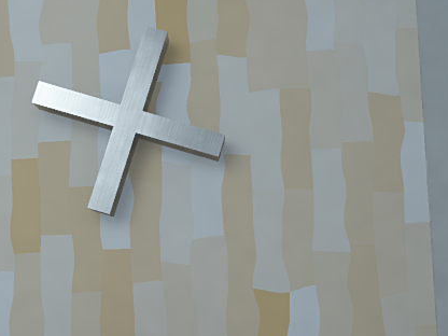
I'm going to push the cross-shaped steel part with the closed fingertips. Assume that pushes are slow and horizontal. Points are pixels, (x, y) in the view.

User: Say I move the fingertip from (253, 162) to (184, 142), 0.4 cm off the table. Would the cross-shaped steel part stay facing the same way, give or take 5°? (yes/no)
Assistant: yes
